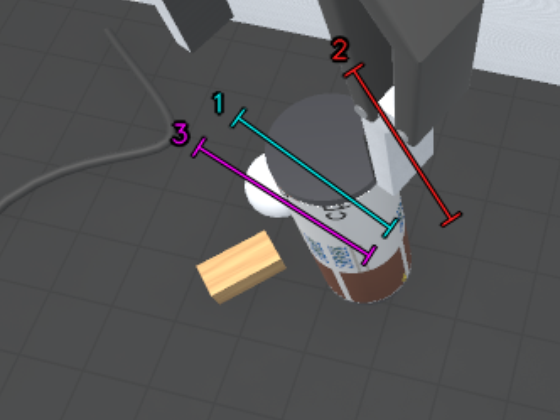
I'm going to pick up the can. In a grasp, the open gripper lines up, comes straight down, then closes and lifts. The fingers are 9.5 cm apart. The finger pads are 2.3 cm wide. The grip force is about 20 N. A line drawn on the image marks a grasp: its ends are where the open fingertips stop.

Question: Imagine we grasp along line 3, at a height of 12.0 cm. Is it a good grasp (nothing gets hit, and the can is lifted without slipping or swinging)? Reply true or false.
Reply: false
